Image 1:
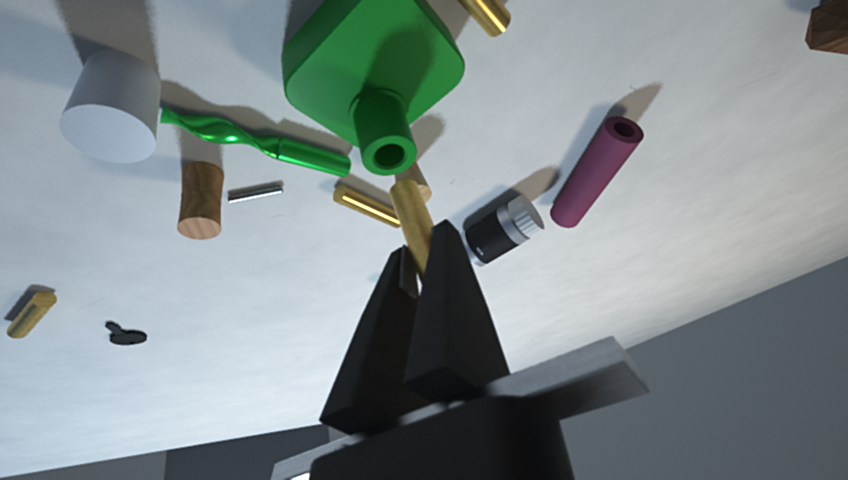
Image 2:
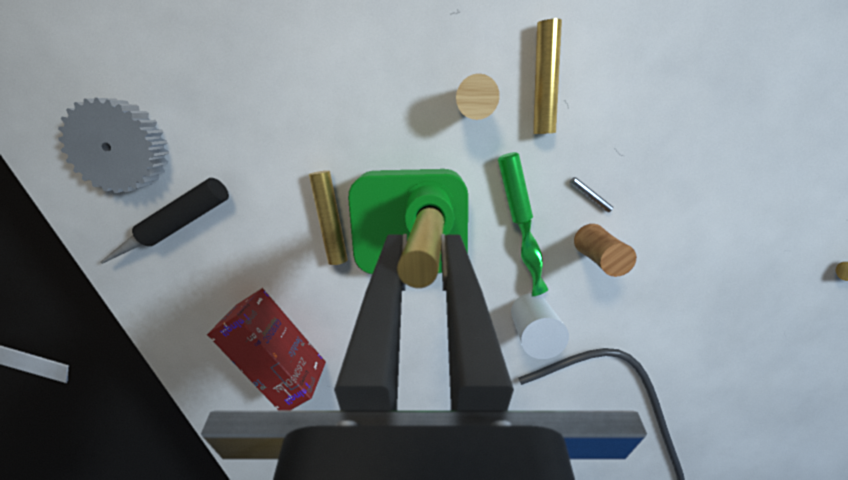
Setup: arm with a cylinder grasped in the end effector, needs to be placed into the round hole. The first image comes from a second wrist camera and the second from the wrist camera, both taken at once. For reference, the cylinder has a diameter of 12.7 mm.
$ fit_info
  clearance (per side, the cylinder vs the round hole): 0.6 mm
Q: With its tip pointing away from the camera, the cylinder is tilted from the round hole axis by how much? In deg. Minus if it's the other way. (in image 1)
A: 2
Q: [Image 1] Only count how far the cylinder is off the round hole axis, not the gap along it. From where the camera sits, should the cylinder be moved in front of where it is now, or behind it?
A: in front
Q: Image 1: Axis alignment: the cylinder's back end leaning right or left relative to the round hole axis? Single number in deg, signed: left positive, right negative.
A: -4
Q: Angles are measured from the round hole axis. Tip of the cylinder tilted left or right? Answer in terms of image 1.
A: Left
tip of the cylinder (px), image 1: (403, 190)
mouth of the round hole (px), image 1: (390, 157)
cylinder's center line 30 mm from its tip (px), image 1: (425, 247)
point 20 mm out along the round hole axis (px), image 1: (399, 192)
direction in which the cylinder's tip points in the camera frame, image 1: [-0.31, -0.79, 0.53]
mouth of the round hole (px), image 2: (429, 219)
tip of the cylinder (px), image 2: (429, 221)
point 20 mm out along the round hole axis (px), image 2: (430, 230)
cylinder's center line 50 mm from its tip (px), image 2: (419, 261)
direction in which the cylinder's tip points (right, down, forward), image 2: [0.08, -0.30, 0.95]
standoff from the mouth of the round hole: 17.3 mm
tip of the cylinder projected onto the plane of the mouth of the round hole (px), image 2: (429, 212)
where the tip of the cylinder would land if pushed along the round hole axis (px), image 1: (395, 160)
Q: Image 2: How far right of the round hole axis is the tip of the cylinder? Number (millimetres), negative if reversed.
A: -0.1
